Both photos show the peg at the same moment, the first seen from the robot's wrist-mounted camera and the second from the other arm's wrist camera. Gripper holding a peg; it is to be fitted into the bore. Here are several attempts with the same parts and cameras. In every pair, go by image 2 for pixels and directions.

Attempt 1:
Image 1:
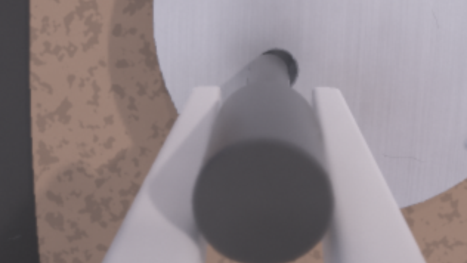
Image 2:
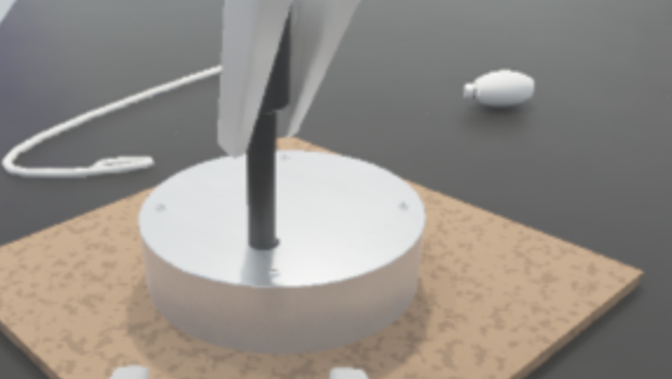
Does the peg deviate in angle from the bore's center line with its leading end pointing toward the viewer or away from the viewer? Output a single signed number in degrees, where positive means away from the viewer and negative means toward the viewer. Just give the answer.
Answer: 1.8
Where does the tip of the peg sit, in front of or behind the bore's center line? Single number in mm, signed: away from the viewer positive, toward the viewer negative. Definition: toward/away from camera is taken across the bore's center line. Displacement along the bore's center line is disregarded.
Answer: -1.6
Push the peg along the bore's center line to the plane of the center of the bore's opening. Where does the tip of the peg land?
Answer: (261, 244)
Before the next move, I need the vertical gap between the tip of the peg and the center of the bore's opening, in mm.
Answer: 0.5

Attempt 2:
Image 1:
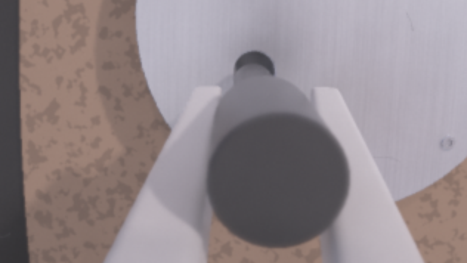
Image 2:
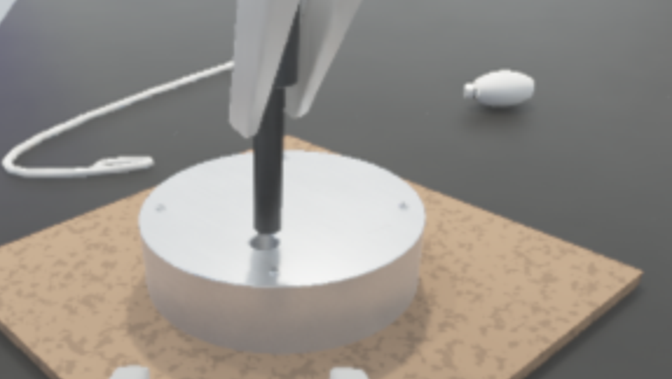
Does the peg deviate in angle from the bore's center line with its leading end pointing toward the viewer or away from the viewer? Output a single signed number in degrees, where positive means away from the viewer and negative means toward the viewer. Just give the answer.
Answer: -3.3
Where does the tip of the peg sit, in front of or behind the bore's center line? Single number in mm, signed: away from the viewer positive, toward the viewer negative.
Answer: -1.5
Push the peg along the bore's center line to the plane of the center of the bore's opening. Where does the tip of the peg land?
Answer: (267, 243)
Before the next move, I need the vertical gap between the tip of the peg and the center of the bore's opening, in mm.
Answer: 5.7

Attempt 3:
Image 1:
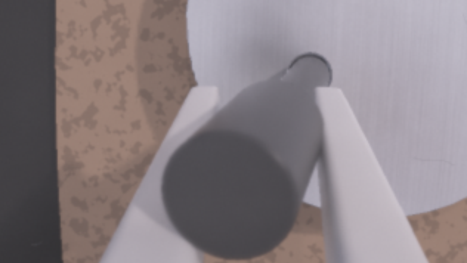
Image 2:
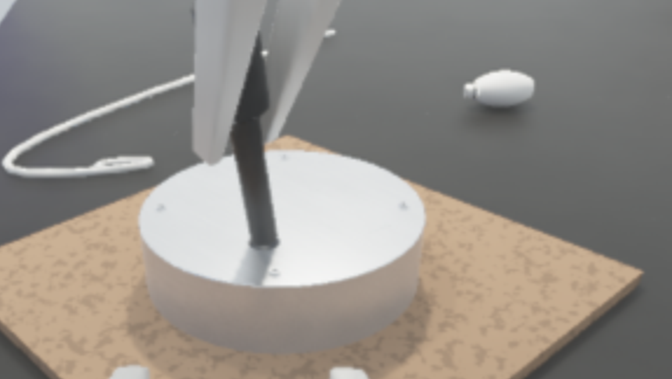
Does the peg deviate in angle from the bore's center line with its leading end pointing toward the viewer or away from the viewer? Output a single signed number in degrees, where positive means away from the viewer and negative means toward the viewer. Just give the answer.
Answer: 8.8
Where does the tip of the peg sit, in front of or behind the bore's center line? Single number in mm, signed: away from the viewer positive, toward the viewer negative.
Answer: 0.1
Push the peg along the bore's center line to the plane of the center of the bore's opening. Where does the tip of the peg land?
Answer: (264, 241)
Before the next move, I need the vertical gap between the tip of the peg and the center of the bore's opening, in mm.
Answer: 1.5

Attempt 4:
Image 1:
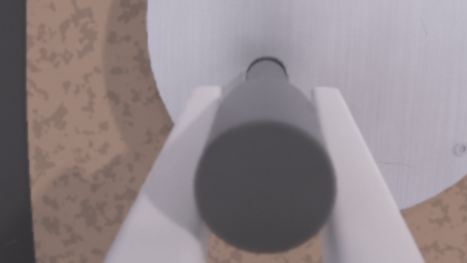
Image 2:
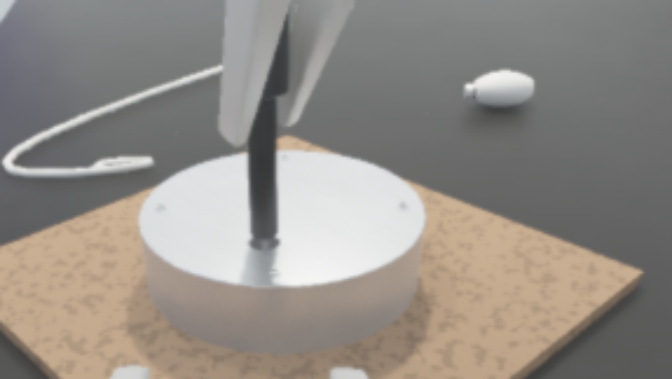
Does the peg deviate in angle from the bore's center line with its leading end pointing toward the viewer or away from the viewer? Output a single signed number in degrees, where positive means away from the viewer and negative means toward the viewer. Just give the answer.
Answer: 0.0
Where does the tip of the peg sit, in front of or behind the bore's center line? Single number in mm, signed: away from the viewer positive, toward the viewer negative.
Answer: 0.0
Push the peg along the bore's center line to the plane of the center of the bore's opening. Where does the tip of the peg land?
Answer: (264, 241)
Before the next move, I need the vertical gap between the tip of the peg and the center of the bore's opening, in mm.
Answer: 3.3
